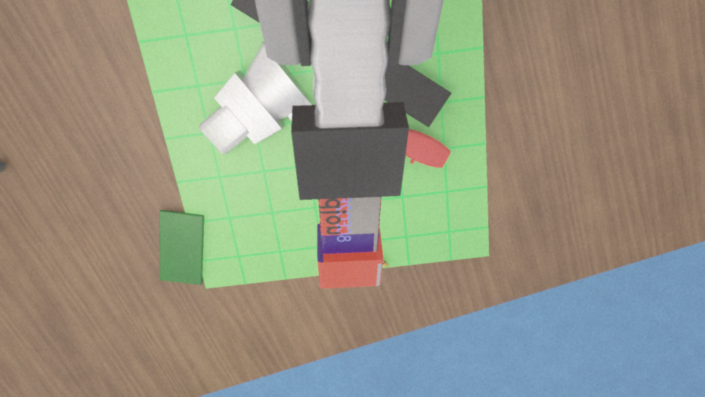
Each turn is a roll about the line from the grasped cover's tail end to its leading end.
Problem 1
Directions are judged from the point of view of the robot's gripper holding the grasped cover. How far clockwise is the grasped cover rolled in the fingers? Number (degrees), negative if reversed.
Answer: -3

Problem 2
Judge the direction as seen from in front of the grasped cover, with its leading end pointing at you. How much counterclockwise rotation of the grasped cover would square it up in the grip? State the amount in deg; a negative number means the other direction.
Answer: 3

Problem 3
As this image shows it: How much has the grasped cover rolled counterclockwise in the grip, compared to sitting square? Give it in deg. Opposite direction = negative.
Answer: 3
